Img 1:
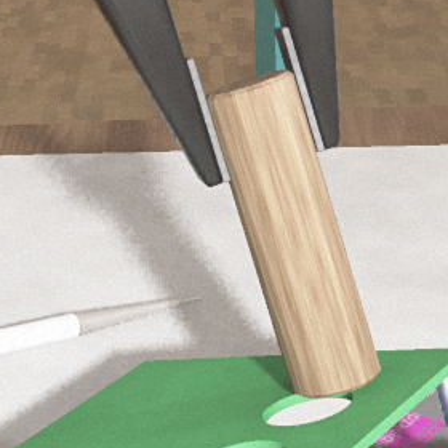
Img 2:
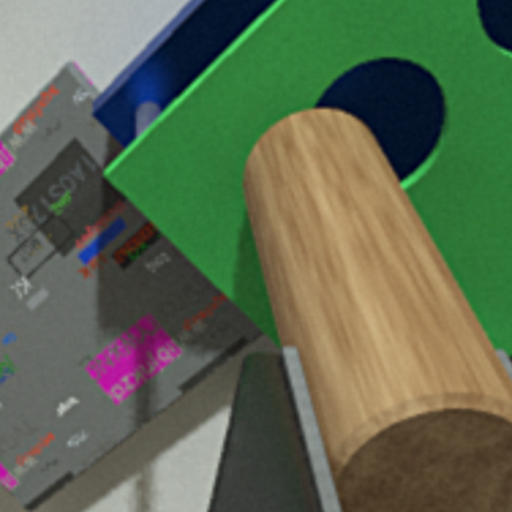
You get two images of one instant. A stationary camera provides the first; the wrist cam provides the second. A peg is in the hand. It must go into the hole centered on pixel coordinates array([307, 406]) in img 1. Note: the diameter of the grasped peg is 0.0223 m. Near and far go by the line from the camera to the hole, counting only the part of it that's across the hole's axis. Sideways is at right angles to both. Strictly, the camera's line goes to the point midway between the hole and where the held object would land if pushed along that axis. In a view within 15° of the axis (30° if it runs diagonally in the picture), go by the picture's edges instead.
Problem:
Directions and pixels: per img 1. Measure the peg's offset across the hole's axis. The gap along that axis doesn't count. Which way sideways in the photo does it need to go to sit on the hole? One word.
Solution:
left

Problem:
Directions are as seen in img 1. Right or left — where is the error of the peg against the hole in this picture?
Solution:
Right

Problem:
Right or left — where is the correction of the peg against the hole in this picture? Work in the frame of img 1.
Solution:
Left

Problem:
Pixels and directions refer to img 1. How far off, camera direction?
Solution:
8.3 mm too far from the camera.

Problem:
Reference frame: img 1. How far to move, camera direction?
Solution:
8.3 mm toward the camera.
